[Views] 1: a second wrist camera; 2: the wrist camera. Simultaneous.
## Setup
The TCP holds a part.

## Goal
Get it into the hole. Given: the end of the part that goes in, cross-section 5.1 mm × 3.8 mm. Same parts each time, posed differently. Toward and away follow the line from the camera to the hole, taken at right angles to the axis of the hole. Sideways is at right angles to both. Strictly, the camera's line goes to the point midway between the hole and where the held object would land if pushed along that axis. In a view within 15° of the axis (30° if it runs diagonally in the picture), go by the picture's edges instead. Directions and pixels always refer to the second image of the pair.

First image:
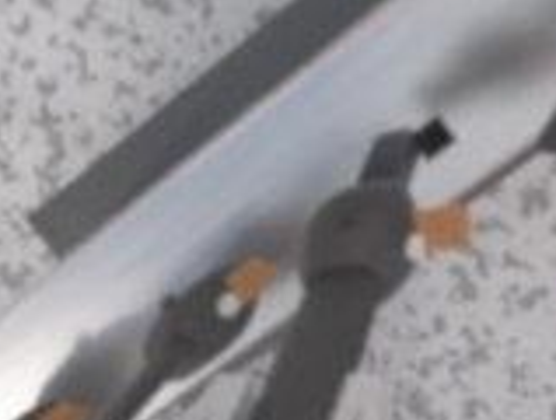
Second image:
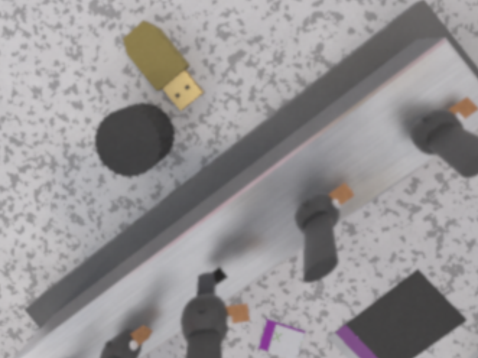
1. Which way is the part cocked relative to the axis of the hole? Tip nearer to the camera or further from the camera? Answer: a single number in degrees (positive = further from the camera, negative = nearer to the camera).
-2
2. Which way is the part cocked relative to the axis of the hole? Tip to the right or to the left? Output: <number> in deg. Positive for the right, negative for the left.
-12
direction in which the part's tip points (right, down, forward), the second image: [-0.01, -0.27, 0.96]

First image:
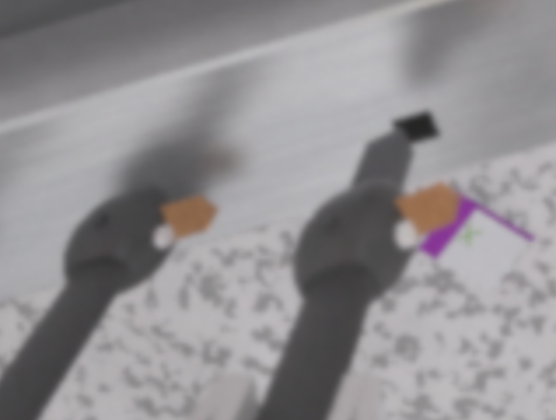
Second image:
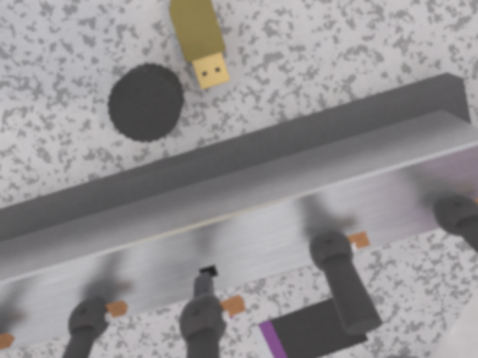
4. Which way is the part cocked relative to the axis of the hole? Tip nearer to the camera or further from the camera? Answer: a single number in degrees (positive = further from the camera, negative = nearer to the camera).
0
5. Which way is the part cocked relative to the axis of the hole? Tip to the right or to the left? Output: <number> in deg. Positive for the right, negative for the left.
-1
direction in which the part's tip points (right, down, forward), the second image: [-0.02, -0.26, 0.96]
